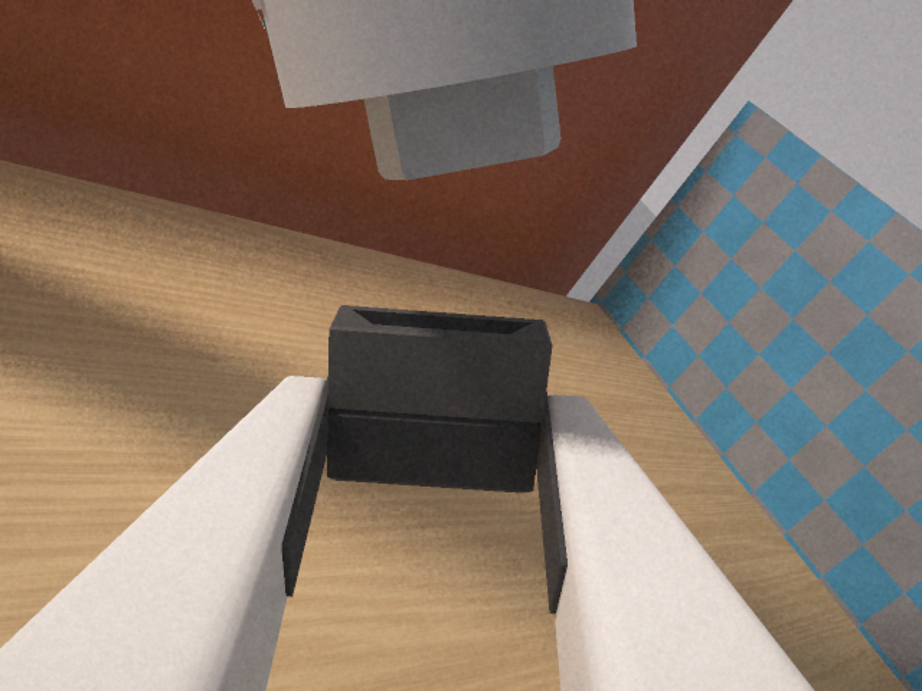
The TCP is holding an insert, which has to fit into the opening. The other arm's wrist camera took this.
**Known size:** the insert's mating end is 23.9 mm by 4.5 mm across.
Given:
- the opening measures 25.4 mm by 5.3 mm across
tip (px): x=473, y=165
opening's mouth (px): x=442, y=322
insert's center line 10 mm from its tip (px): x=460, y=83
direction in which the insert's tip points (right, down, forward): [0.16, 0.92, 0.36]
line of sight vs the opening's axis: 70 degrees
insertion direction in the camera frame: [-0.08, 0.93, 0.37]
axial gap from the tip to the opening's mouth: 21.4 mm
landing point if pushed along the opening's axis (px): x=460, y=324
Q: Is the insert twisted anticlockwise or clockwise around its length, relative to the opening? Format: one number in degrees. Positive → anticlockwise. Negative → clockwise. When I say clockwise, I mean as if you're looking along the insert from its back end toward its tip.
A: 5
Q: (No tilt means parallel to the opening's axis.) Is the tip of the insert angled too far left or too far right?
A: Too far right
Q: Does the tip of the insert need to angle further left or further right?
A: Further left
